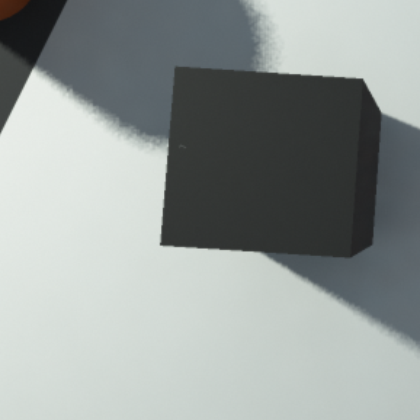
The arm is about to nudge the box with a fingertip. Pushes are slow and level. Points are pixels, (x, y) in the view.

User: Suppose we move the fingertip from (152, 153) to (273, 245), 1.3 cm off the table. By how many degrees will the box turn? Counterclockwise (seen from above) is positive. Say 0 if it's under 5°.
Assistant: 40
